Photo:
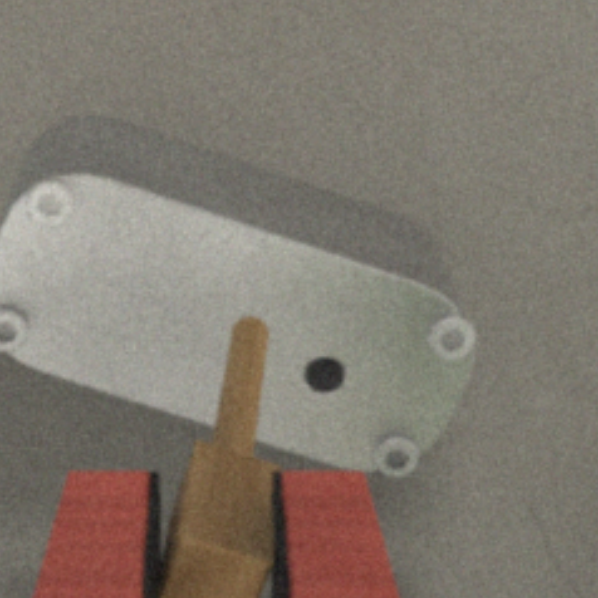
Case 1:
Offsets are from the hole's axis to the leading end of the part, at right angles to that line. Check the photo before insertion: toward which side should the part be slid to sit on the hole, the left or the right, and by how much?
The right, 9.2 mm
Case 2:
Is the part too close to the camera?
Yes.
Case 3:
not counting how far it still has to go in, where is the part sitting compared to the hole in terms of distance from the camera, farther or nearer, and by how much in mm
nearer, 20.3 mm
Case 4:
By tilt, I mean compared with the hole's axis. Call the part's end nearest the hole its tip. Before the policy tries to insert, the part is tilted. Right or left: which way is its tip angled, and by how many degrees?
Right, 5.3 degrees
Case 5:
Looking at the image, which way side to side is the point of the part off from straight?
Right
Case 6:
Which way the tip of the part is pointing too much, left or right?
It points too much to the right.
